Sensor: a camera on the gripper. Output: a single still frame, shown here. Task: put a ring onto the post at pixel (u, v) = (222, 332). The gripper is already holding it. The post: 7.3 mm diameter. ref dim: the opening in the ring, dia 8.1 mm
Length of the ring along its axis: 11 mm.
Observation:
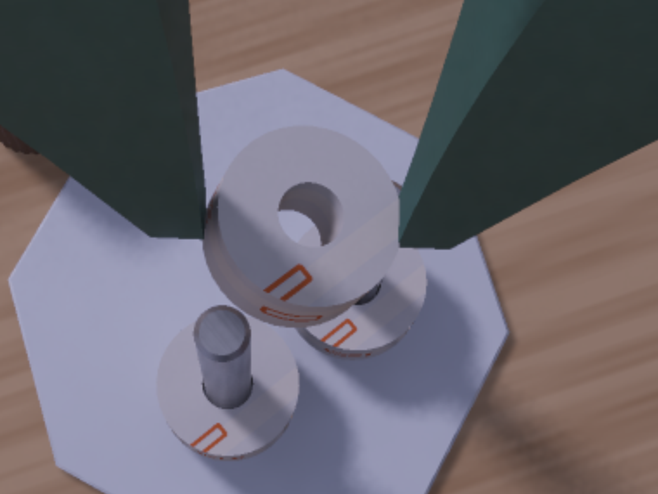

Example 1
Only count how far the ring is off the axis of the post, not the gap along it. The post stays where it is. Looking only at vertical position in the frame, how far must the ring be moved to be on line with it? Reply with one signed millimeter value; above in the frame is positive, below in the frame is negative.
-11 mm
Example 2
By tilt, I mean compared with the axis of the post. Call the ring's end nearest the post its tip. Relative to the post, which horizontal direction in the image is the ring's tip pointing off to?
Left
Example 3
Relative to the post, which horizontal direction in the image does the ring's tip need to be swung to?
Right
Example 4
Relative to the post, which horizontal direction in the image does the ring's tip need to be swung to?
Right
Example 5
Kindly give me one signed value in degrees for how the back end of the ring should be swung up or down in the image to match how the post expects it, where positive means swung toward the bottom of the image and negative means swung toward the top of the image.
+3.8°
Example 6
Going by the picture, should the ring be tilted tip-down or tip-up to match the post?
tip-up
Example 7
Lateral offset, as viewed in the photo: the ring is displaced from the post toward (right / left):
Right
